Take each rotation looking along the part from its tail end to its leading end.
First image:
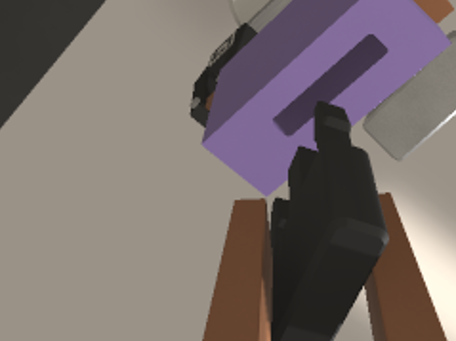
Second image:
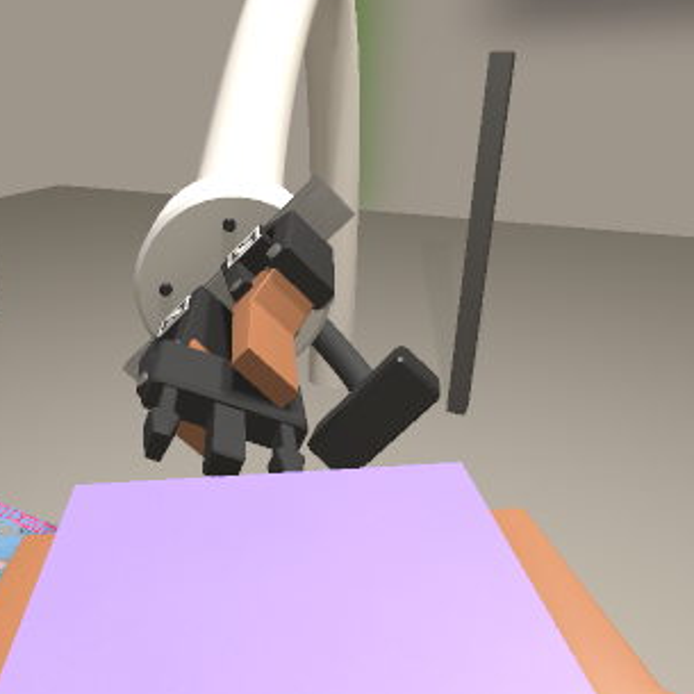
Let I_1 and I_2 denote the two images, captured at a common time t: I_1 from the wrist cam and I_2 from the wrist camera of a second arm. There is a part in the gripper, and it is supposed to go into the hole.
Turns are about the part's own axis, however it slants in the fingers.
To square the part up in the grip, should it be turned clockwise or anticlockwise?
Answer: Anticlockwise
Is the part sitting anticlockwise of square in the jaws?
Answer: No
